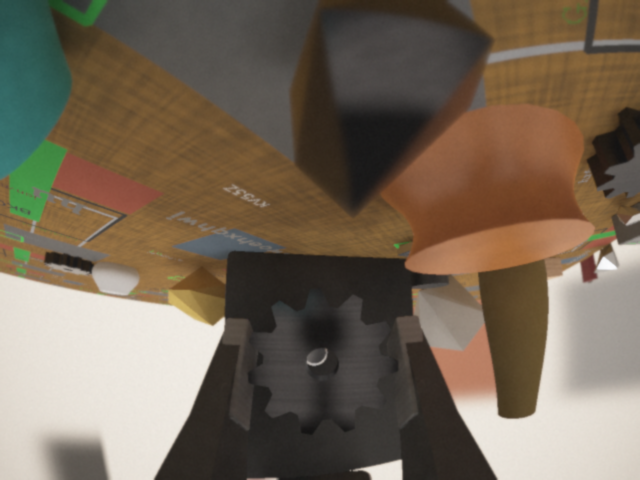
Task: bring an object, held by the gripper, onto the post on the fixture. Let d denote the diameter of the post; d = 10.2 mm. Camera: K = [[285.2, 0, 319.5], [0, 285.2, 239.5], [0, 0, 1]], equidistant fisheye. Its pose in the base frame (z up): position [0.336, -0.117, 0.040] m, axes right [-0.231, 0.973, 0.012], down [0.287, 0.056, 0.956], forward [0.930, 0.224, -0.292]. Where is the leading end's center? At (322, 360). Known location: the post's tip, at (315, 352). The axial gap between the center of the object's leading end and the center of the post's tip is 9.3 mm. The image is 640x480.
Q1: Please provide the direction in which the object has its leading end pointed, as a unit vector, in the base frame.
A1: [0.97, 0.24, 0.01]
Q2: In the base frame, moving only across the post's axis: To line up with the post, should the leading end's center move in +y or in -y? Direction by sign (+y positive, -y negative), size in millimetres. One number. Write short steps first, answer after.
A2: Move right ≈ -0.5 mm, along [0.00, 1.00, 0.01]
Move down in the image ≈ -2.1 mm, along [0.00, -0.01, 1.00]
y: -0.5 × 1.0 + -2.1 × -0.01 = -0.5 mm
=> -0.5
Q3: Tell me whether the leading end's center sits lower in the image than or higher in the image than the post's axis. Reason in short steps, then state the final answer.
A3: Leading end at (322, 360), post at (315, 352)
Gap along the axis ≈ 9.3 mm
Pushed straight on, it lands at (316, 358)
Its miss has a component of 5.2 px down in the image
Scale that way ≈ 2.53 px/mm
Offset = 5.2 / 2.53 = 2.1 mm
=> lower
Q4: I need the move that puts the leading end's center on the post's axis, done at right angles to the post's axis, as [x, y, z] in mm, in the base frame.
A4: [0.0, -0.5, -2.1]
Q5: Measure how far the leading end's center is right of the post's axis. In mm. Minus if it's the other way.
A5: 0.5
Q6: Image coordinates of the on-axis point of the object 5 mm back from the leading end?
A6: (322, 362)
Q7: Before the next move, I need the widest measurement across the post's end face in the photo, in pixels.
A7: 22 px
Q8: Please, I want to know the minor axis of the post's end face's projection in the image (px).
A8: 21 px
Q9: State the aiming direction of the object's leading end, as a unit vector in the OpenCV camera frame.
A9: [0.01, 0.30, 0.95]
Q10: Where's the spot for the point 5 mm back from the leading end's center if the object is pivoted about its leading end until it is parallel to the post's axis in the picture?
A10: (325, 362)
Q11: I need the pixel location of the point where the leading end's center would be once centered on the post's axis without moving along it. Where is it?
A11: (320, 355)
